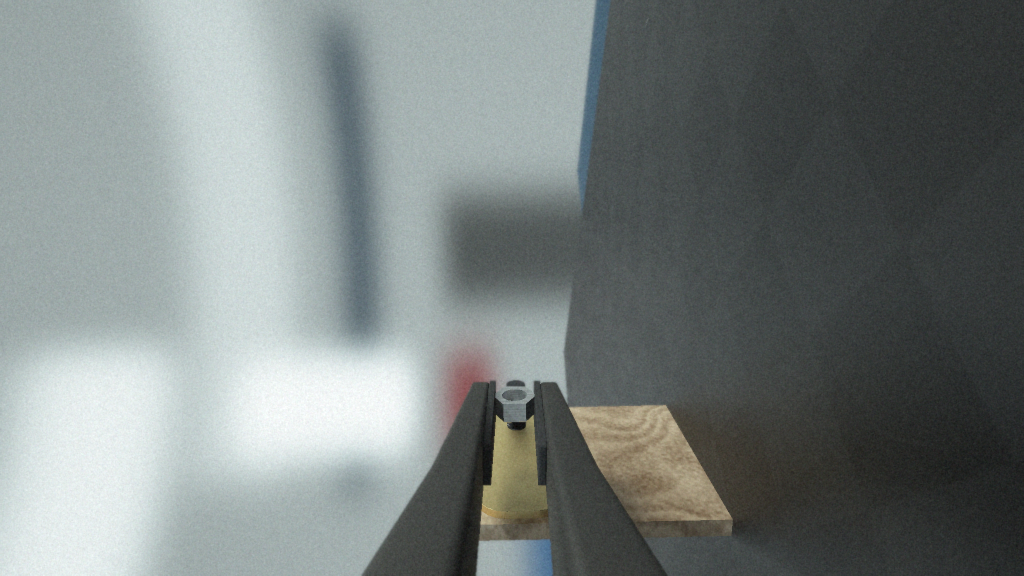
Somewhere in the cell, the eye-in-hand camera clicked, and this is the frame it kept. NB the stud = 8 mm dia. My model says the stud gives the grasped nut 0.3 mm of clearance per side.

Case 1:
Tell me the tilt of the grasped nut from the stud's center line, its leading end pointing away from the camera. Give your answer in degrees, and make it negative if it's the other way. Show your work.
If it were straight, the grasped nut would be seen about 62° from end-on
It's seen about 61° from end-on
Its rear end leans 62 - 61 = 1° nearer to the camera, so its leading end points further from the camera
Final answer: 1

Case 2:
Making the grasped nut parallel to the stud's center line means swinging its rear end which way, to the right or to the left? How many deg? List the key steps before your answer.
Leading end at (515, 413)
10 mm back along its center line: (514, 386)
If it were straight, that would be at (514, 386)
The difference has a component of 0.1 px to the right
At about 2.97 px/mm, that's 0.1 / 2.97 = 0.0 mm
Its rear end leans asin(0.0 / 10) = 0° that way
Final answer: 0°

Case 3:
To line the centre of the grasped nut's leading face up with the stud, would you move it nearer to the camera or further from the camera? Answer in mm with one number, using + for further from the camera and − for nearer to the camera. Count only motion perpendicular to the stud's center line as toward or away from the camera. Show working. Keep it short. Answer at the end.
Leading end at (515, 413), stud at (515, 383)
Gap along the axis ≈ 3.1 mm
Pushed straight on, it lands at (515, 421)
Its miss has a component of 37.2 px nearer to the camera
Scale that way ≈ 1.23 px/mm
Offset = 37.2 / 1.23 = 30.2 mm
Final answer: 30.2
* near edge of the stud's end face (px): (515, 388)
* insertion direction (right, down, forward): [0.03, 0.97, 0.25]
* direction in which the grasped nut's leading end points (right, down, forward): [0.02, 0.96, 0.27]
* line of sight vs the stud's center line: 65°
